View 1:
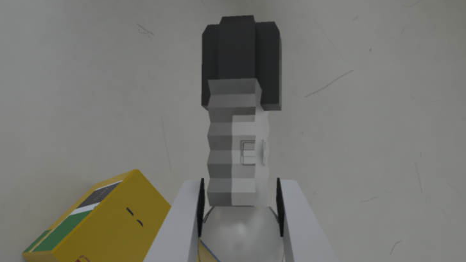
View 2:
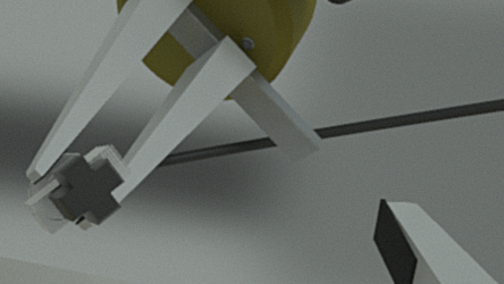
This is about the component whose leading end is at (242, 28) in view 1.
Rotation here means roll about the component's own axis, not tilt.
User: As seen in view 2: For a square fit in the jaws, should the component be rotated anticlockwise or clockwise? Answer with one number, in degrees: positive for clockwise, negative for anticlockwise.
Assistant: -9

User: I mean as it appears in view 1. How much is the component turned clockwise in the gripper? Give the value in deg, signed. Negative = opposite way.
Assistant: -9

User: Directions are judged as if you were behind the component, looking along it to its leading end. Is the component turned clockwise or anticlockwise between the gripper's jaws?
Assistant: anticlockwise
